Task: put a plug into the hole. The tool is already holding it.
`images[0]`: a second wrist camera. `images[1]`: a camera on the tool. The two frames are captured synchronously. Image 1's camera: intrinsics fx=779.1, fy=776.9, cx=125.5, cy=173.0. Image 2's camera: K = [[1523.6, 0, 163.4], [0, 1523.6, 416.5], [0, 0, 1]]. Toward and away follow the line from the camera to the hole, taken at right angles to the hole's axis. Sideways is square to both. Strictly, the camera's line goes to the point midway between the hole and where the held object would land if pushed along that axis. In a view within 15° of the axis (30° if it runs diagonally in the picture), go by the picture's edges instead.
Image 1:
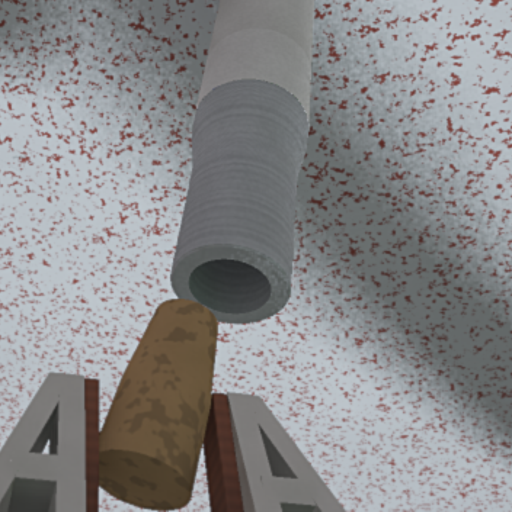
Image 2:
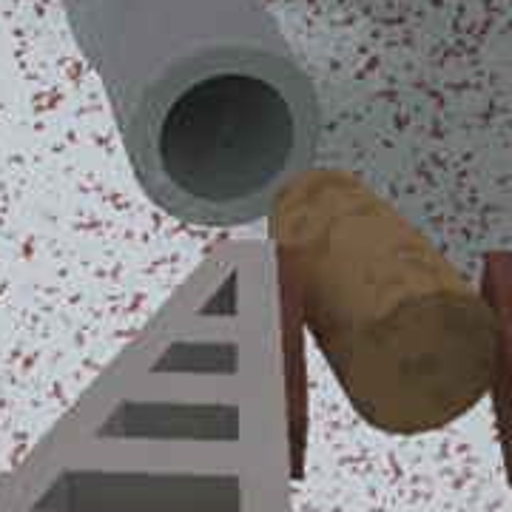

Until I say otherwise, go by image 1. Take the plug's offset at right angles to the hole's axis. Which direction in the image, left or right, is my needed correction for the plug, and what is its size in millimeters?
Right, 6 mm
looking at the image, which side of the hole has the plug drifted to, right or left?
left
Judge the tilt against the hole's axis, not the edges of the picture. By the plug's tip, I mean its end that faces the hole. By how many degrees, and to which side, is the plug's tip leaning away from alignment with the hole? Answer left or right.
5 degrees, right
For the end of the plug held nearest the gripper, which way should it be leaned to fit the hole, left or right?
right
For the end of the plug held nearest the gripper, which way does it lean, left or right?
left
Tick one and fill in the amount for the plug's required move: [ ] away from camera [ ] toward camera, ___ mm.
Away from camera, 4 mm
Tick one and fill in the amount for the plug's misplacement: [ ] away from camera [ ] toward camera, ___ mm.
Toward camera, 4 mm
